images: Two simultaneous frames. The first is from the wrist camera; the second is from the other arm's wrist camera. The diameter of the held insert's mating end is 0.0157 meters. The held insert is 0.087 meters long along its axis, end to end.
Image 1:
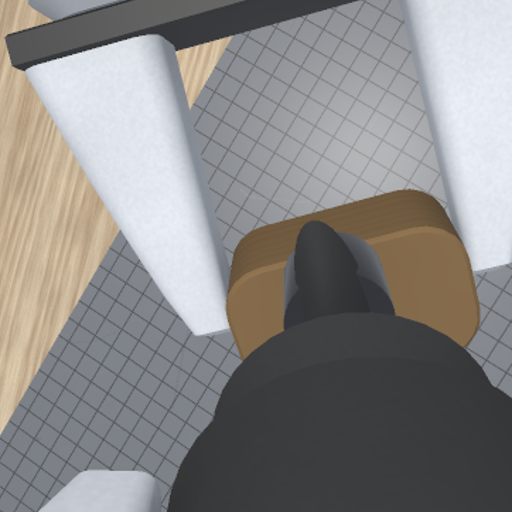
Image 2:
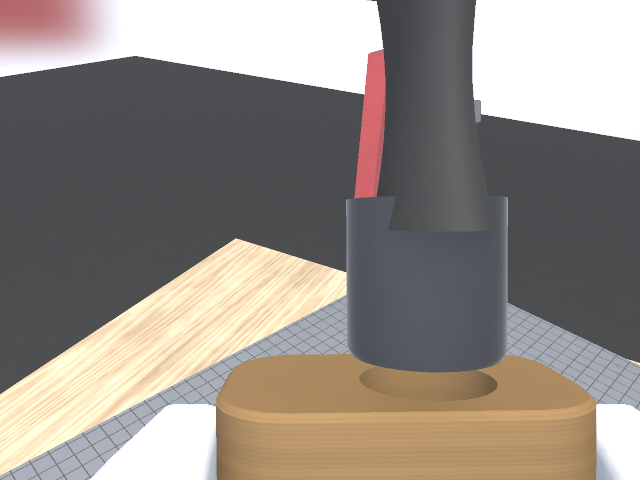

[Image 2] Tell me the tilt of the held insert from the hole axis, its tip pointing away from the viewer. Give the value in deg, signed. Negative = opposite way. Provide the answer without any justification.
0
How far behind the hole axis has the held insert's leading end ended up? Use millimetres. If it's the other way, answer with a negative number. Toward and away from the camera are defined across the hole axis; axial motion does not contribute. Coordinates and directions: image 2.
-10.4
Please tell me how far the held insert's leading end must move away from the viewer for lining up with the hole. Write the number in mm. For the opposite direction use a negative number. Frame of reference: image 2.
10.4
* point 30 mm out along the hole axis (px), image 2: [426, 127]
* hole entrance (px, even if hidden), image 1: [332, 316]
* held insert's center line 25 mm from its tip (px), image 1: [344, 360]
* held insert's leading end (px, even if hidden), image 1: [333, 275]
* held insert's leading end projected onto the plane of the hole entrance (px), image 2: [424, 408]
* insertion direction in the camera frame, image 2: [0.01, 1.00, 0.03]
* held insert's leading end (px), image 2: [424, 352]
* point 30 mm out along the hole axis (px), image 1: [345, 424]
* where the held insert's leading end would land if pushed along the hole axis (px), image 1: [330, 260]
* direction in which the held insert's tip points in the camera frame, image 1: [0.01, -0.39, 0.92]
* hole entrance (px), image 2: [426, 379]
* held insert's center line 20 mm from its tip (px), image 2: [424, 152]
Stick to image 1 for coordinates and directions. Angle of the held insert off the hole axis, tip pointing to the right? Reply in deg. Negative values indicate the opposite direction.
0
